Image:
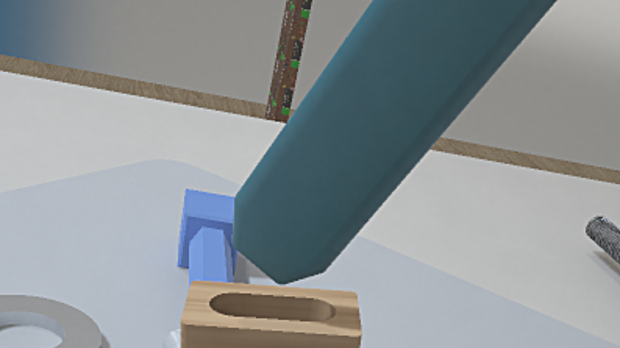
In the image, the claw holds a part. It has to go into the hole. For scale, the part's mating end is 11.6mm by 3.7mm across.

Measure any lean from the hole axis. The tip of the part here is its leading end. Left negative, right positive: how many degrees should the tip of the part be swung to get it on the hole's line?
31°

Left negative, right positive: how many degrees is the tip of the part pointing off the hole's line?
-31°

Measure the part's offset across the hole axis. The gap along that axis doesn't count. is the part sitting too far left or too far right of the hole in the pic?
too far left

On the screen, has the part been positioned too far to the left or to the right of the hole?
It has been positioned too far to the left.

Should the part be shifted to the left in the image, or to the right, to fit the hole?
It should be shifted to the right.

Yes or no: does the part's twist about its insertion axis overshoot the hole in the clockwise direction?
Yes

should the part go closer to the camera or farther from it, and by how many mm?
farther from the camera, 0.7 mm

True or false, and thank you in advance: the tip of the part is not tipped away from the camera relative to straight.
False

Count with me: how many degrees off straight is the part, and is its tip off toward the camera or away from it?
9 degrees, away from the camera.

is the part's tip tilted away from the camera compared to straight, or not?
yes
